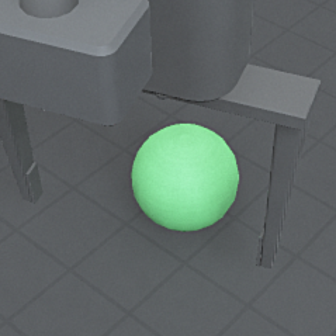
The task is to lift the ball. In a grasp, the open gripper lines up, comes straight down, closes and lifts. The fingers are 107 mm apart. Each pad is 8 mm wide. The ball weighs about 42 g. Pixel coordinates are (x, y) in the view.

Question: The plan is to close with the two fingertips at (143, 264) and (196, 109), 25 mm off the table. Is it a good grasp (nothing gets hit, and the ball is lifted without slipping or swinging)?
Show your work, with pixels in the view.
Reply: Way in: clear.
The fingers overlap it by 26 mm from their tips.
Width at the pads: 50 mm
Once gripped, the pads press on it head-on.
Weight: about 42 g
Center of mass: (185, 178), 6 mm horizontally from the middle of where it's gripped
The pads can hold that.
Answer: Yes.
